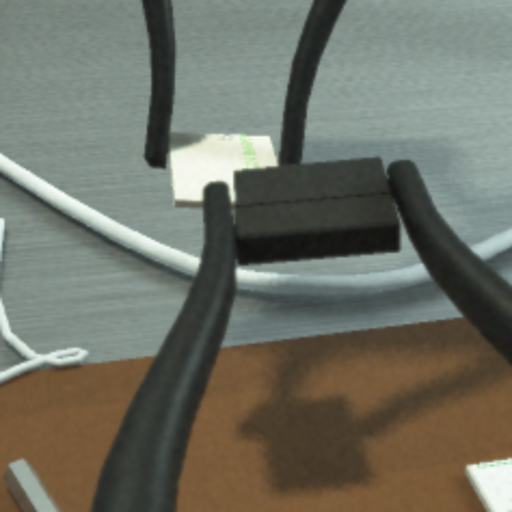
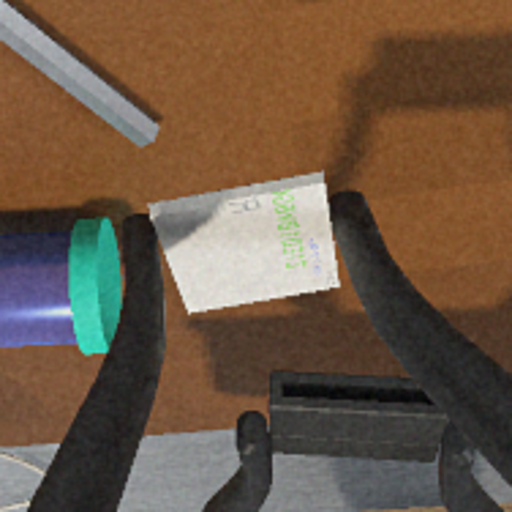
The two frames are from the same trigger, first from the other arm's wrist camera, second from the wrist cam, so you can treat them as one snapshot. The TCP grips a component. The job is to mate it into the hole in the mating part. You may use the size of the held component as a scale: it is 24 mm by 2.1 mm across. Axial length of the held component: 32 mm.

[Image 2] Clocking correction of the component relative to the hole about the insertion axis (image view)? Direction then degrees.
CW 11 deg
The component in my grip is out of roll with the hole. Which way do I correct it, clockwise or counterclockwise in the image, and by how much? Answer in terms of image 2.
Clockwise, by 11°.
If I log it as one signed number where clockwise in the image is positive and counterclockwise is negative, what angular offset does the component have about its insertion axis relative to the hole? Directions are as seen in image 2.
-11°
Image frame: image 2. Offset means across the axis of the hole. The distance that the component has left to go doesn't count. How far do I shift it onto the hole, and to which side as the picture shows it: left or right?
15.5 mm to the right
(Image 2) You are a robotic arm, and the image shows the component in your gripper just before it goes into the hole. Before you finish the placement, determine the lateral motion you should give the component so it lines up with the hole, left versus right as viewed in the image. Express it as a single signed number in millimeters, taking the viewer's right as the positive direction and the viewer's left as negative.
+15.5 mm
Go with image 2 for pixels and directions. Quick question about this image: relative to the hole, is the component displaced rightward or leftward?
It's displaced leftward.
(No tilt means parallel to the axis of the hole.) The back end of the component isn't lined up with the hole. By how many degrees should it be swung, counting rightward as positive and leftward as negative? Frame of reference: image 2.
+5°
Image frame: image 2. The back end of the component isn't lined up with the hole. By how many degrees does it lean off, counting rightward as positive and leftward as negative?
-5°
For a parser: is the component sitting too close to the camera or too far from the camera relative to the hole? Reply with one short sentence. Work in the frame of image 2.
It is too far from the camera.
